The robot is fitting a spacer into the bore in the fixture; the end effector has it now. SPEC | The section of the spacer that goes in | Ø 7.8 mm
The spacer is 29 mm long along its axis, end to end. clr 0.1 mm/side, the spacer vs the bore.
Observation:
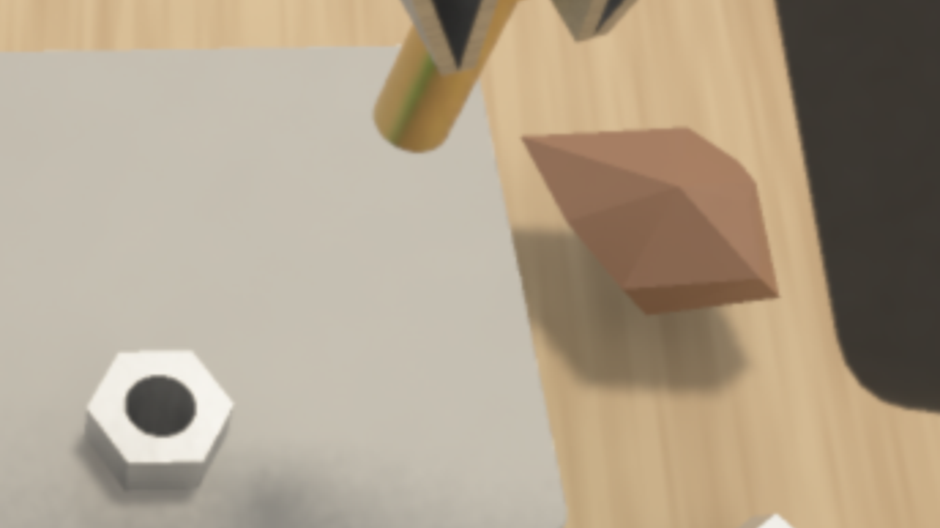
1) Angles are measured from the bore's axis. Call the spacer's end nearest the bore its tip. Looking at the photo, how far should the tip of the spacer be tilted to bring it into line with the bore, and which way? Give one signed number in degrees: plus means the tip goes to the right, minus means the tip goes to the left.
7°
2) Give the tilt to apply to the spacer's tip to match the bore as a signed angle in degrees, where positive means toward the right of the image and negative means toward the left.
+7°
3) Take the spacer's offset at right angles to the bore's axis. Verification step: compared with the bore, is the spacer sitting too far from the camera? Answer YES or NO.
YES
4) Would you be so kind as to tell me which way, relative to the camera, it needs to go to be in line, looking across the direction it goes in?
Toward the camera
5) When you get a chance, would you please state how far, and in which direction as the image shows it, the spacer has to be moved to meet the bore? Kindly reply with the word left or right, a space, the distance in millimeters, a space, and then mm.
left 19.3 mm
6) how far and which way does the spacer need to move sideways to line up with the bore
19.3 mm left
